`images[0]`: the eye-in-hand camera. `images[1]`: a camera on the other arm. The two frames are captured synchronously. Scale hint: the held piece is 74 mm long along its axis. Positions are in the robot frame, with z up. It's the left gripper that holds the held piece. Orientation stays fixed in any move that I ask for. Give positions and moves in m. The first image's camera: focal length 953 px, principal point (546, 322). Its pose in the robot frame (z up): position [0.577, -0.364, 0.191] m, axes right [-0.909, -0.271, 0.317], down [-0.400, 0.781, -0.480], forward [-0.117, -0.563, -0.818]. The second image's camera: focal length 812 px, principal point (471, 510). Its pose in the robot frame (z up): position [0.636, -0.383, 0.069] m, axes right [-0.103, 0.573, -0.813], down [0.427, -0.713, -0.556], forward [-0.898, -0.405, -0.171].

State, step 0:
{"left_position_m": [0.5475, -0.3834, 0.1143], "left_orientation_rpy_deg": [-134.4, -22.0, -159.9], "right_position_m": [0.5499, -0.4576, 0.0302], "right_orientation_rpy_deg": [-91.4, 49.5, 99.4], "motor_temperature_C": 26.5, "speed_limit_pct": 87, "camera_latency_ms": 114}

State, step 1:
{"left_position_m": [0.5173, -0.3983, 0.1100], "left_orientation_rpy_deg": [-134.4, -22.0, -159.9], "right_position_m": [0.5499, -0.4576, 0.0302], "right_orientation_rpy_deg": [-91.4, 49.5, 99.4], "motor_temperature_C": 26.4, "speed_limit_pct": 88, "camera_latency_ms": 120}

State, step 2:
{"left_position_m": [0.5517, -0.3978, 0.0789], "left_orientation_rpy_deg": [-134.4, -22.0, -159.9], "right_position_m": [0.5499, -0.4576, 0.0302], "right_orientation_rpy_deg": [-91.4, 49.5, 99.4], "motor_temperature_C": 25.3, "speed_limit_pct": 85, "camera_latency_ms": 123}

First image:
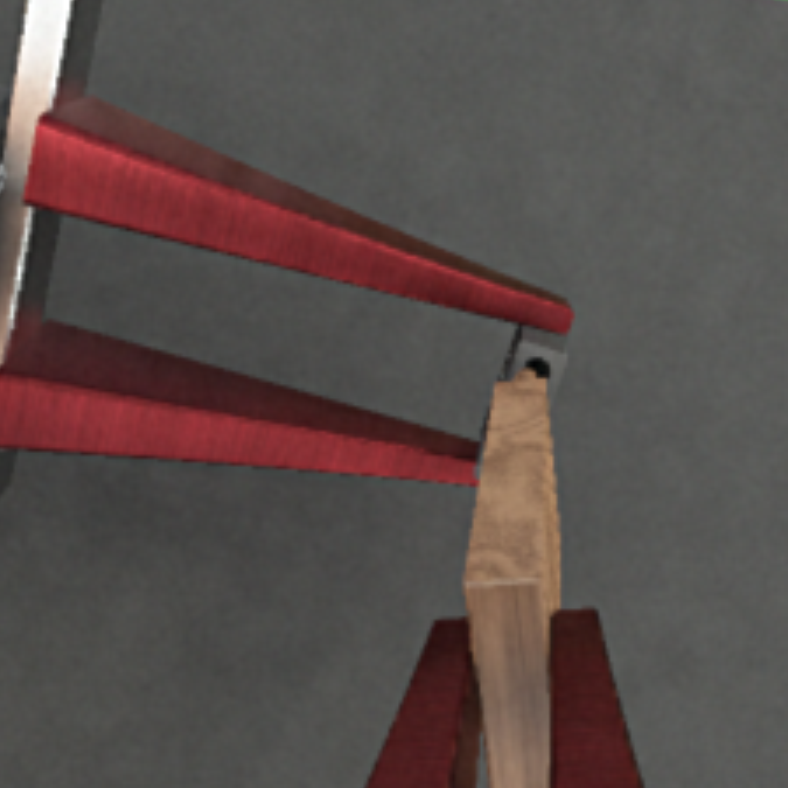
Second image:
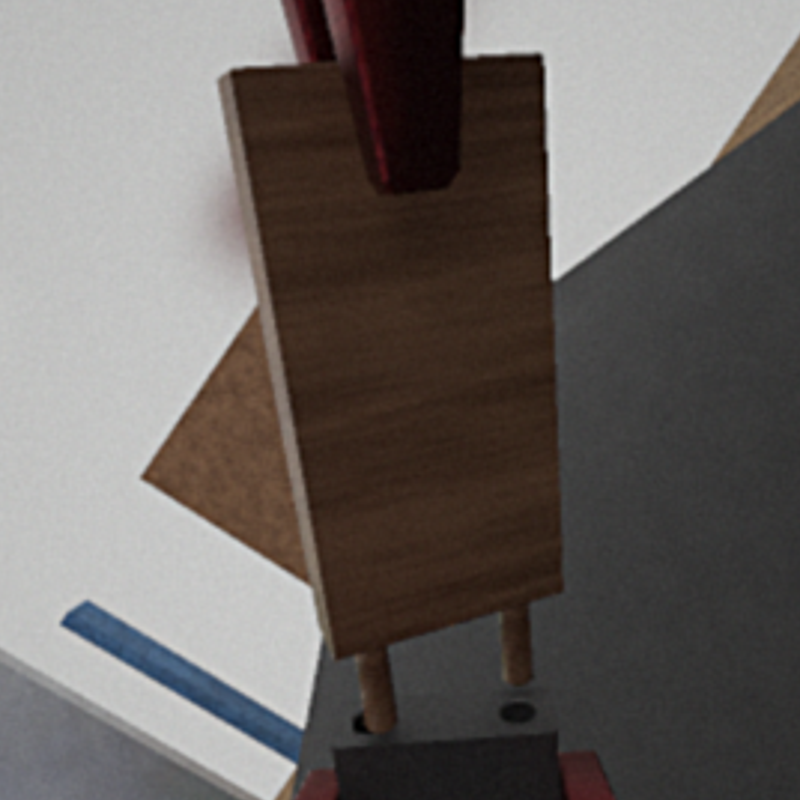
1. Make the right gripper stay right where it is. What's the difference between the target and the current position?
[0.0000, 0.0000, 0.0000]
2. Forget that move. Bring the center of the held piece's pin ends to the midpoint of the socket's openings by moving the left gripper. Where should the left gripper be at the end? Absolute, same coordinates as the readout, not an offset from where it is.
[0.5542, -0.3986, 0.0794]
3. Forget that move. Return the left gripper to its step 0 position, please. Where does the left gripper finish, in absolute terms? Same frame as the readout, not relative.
[0.5475, -0.3834, 0.1143]
